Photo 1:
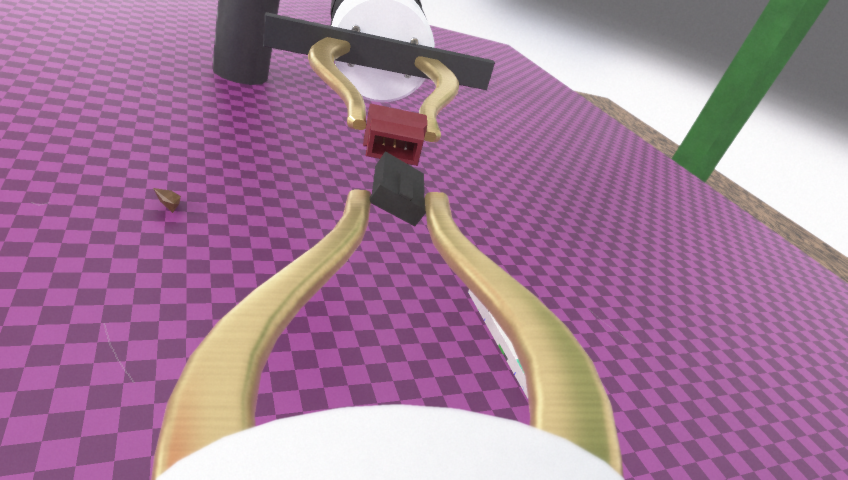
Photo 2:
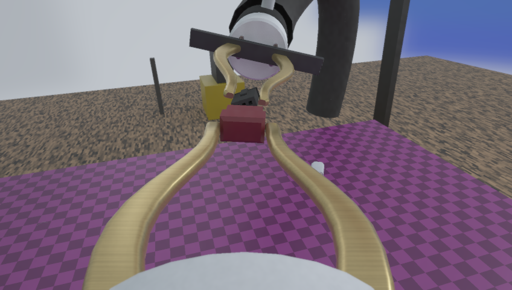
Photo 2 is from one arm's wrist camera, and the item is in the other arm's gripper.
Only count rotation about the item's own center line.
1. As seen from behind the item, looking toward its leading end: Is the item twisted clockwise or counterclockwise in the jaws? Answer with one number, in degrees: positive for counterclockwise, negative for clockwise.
-30.5
